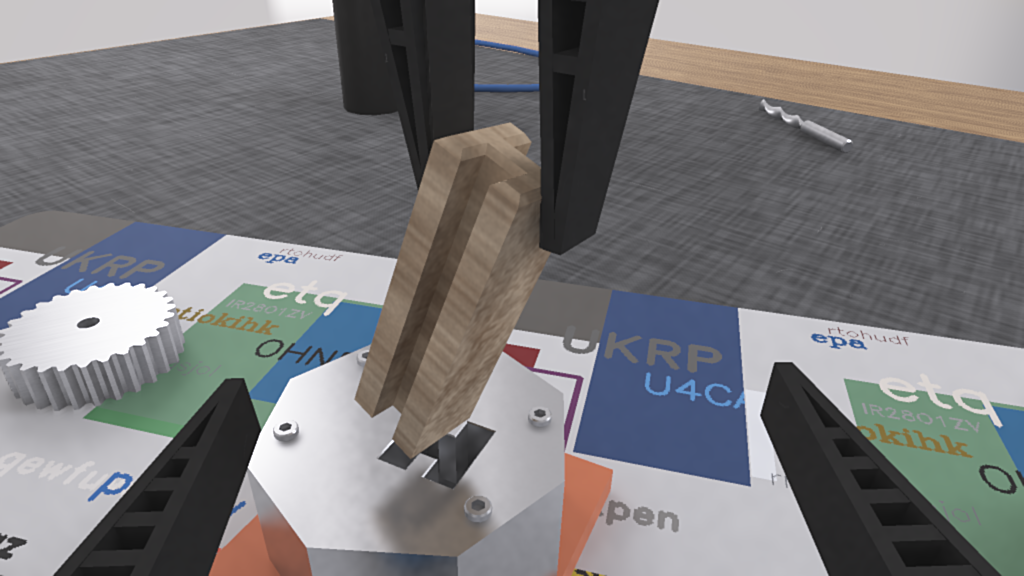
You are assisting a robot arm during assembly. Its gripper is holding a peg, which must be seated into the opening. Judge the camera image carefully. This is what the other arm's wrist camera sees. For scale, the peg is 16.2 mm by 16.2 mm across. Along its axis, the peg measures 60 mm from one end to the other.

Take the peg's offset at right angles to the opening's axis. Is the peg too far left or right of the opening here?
left

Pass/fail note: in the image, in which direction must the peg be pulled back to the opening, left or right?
Right

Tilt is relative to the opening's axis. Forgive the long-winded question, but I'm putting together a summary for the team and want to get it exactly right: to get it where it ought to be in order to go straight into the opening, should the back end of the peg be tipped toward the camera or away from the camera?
Away

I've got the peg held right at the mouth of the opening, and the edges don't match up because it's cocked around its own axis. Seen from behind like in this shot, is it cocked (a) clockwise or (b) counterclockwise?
a

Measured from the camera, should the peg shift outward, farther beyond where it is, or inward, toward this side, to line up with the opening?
Outward

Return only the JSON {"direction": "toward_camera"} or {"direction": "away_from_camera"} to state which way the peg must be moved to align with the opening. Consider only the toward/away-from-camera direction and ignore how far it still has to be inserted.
{"direction": "away_from_camera"}

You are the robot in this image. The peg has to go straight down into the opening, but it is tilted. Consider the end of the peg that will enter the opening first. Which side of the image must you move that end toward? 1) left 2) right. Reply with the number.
2

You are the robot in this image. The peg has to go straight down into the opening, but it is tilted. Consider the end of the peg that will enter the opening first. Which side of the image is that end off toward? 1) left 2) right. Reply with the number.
1

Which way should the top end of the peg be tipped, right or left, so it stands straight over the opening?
It should be tipped left.
